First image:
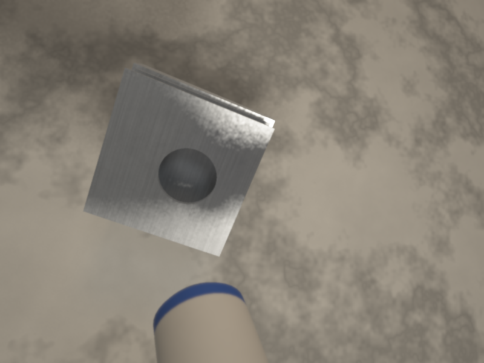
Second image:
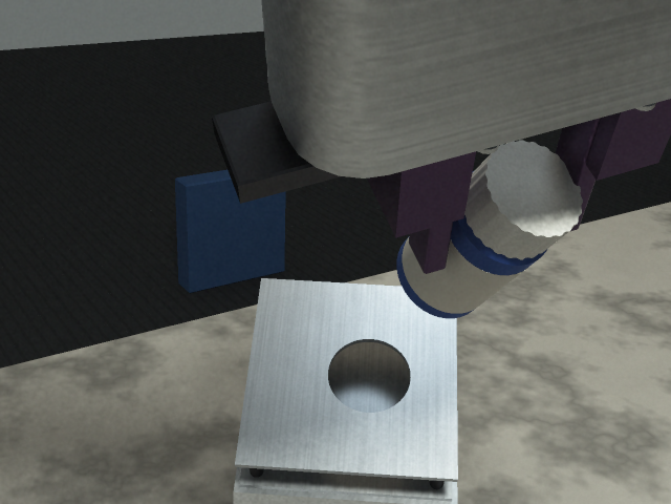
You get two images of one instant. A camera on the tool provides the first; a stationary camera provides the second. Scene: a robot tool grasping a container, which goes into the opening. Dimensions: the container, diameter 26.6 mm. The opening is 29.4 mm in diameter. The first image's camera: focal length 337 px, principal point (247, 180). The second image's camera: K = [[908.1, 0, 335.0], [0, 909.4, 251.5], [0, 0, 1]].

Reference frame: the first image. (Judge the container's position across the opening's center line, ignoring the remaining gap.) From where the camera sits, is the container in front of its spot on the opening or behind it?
behind
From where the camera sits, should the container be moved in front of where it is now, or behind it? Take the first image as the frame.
in front
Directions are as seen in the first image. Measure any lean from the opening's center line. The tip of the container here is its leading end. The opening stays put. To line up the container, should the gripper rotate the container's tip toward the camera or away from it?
Rotate the tip 11° away from the camera.
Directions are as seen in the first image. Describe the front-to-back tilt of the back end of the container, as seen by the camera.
Leaning away from the camera
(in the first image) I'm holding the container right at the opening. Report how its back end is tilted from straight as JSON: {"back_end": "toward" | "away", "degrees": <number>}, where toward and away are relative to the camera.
{"back_end": "away", "degrees": 11}
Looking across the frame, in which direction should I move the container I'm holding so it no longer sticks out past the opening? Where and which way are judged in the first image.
To the left.
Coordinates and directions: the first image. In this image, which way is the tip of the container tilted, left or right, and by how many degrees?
Left, 19 degrees
